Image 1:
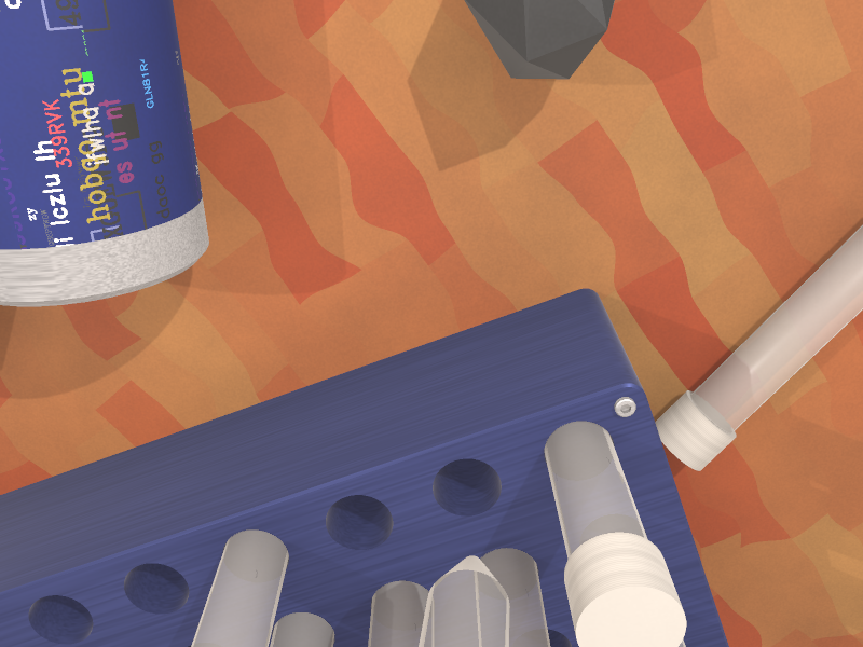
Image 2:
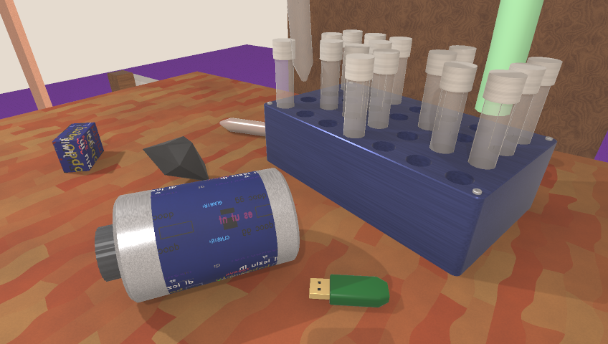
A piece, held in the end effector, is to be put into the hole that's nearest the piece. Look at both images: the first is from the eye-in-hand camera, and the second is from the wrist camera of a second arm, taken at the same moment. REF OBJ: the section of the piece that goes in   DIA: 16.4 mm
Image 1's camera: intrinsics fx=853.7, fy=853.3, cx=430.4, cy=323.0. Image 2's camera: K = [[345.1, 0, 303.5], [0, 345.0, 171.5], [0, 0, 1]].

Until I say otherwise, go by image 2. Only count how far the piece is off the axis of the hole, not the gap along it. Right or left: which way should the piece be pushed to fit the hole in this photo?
It should be pushed to the right.
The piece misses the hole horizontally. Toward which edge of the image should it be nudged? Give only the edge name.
right
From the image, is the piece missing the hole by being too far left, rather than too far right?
Yes
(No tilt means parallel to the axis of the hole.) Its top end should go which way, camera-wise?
Away from the camera.
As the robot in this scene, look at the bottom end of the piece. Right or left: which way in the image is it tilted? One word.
right
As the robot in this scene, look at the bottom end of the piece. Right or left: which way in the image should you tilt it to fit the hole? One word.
left
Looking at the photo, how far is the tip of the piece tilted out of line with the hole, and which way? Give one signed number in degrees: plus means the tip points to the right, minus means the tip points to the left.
4°
